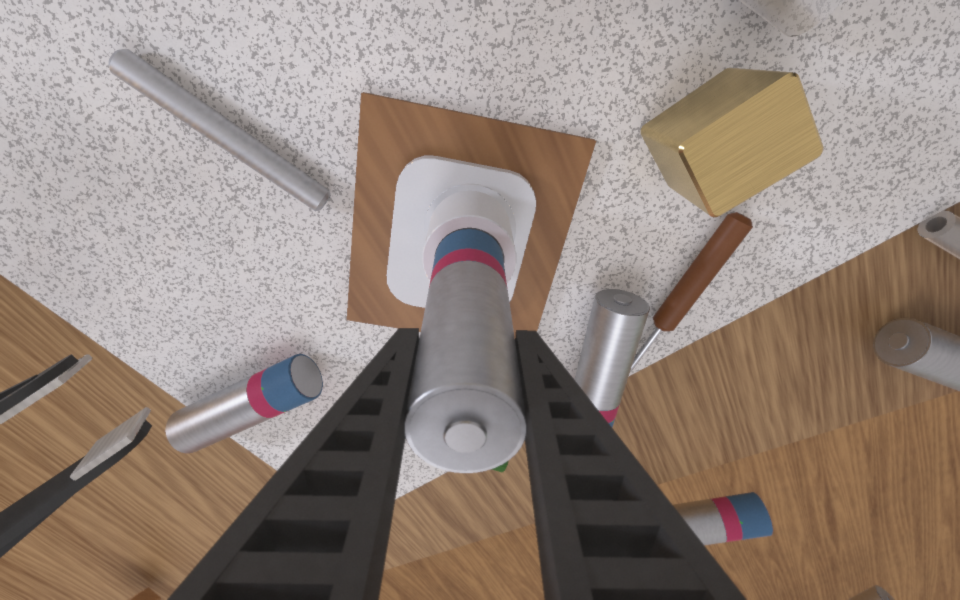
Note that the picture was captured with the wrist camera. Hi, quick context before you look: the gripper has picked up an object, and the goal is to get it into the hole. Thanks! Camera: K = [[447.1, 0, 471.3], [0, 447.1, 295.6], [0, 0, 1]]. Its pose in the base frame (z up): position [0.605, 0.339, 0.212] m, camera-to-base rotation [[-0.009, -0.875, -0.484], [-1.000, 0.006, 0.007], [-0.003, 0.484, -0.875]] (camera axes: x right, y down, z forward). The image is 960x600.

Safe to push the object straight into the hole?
Yes. It's lined up and straight, so slide it straight in.
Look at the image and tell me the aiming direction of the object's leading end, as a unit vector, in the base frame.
[0.00, 0.00, -1.00]
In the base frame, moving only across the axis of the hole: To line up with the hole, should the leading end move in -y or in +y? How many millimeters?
0.2 mm -y
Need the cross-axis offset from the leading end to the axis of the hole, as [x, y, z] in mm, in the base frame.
[-0.2, -0.2, 0.0]
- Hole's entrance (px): (469, 260)
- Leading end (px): (468, 261)
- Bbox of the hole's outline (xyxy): [434, 227, 504, 291]
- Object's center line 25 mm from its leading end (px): (468, 301)
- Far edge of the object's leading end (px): (468, 291)
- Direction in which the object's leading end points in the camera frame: [0.00, -0.48, 0.88]
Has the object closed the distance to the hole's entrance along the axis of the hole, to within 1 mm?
Yes
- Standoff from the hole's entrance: 0.6 mm
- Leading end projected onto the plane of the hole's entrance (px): (468, 260)
